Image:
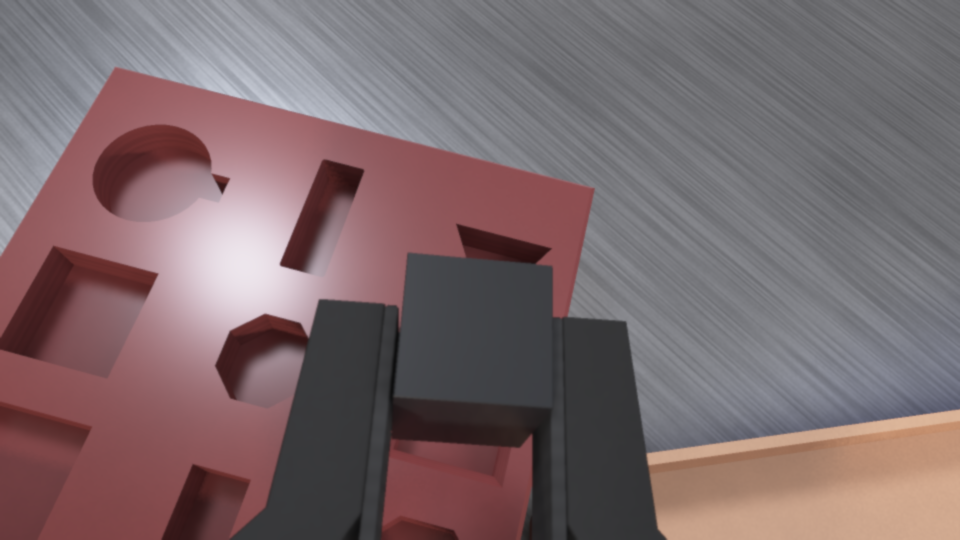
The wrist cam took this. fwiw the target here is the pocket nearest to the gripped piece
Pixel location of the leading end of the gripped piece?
(459, 381)
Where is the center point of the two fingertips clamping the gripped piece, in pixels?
(470, 332)
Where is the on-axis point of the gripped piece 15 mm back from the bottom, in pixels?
(471, 347)
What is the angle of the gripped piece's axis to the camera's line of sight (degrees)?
17
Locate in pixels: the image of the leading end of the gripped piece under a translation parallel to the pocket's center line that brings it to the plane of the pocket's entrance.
(449, 438)
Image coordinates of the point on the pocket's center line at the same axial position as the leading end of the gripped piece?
(469, 344)
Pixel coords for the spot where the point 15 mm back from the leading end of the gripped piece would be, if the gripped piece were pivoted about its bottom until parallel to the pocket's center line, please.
(465, 349)
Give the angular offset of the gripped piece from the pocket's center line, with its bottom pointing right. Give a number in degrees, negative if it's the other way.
-3
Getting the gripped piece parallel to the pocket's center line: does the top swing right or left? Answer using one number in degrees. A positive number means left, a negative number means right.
3
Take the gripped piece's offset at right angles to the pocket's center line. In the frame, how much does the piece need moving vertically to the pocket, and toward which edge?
5.6 mm, toward the top edge
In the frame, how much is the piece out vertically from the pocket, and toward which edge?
5.6 mm, toward the bottom edge
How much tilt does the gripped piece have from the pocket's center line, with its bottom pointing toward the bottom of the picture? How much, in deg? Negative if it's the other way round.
1
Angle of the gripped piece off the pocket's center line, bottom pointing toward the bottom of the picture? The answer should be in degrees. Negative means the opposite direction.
1
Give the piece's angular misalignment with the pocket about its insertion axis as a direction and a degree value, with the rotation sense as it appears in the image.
anticlockwise 12 deg
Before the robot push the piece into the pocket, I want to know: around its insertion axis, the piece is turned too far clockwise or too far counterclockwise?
Too far counterclockwise
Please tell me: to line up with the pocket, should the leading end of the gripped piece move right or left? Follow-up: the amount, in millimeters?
1.4 mm right
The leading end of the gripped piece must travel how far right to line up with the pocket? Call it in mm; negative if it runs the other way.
1.4
